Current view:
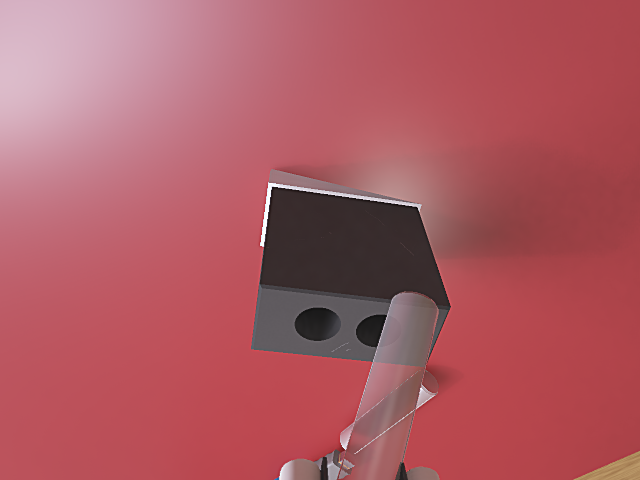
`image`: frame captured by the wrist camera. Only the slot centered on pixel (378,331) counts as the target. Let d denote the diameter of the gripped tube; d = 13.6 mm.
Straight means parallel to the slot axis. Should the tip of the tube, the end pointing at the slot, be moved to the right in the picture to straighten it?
No

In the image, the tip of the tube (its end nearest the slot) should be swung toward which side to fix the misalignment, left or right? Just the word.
left

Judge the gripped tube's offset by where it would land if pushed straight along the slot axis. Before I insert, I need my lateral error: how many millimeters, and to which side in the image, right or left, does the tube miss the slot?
12.4 mm, right

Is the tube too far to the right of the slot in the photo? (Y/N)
Y

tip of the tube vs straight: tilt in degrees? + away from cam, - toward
-12°

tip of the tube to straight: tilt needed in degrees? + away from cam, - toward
+12°

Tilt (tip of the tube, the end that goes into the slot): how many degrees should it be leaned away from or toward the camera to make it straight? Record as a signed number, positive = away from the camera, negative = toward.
12°

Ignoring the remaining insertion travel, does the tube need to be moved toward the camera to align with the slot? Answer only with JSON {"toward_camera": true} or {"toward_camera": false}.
{"toward_camera": false}
